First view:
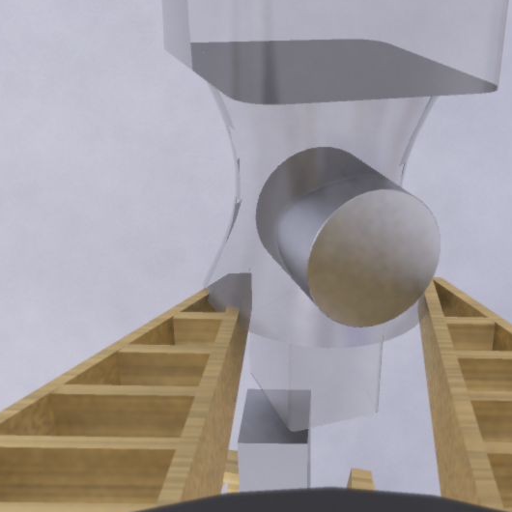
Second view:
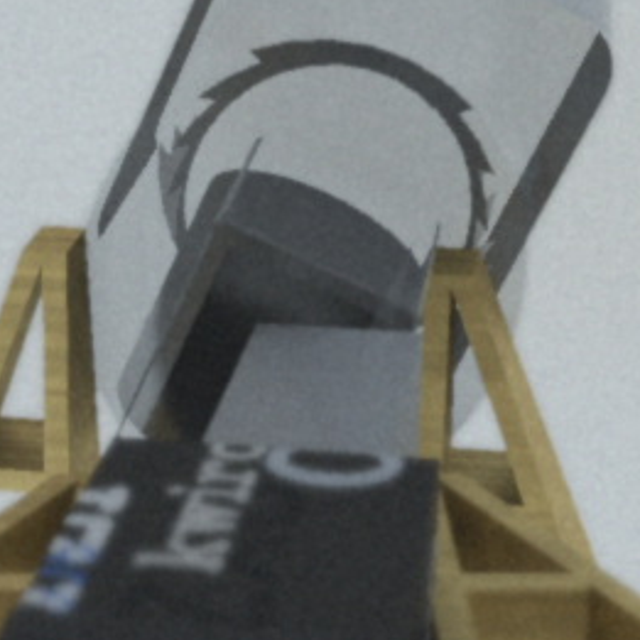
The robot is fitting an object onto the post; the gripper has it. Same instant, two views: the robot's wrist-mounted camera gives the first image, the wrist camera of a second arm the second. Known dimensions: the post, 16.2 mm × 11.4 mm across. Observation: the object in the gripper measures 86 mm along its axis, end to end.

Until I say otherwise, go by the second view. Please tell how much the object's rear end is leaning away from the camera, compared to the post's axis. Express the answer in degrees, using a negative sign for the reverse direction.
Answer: 0

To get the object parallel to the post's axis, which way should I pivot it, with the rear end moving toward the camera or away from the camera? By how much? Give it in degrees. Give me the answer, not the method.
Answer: 0°

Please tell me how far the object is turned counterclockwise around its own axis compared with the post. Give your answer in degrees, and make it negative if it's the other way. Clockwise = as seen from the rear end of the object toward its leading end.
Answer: 24

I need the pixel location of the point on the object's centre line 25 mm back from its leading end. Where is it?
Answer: [305, 264]

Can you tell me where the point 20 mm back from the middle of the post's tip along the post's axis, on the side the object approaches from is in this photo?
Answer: [371, 332]

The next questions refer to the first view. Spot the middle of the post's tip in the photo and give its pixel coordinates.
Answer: [276, 415]

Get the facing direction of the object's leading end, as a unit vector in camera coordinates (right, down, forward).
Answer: [-0.05, 0.91, 0.42]

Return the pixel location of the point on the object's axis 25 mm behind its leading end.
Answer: [316, 257]

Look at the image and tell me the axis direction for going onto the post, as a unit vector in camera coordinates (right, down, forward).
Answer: [-0.03, 0.90, 0.43]

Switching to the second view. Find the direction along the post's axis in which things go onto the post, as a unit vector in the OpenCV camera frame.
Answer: [-0.17, 0.42, -0.89]

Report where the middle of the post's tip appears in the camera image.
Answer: [337, 435]

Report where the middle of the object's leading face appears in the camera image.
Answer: [261, 385]

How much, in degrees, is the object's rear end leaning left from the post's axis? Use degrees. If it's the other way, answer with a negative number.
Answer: 1

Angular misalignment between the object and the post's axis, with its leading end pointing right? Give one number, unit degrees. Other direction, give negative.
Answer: 1

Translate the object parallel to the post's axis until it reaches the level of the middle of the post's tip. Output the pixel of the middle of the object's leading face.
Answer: [252, 407]

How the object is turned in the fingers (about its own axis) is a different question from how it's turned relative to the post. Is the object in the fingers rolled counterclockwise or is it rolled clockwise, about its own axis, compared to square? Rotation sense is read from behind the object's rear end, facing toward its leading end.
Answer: counterclockwise

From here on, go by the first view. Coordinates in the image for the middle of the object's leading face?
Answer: [311, 390]

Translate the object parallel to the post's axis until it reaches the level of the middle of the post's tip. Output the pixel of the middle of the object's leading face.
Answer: [311, 410]

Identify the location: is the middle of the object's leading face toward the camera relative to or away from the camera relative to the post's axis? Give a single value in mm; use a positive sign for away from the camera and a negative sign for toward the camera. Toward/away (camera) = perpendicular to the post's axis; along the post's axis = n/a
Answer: 1.4

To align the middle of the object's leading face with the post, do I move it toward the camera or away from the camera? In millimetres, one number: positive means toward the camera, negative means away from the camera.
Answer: 1.4
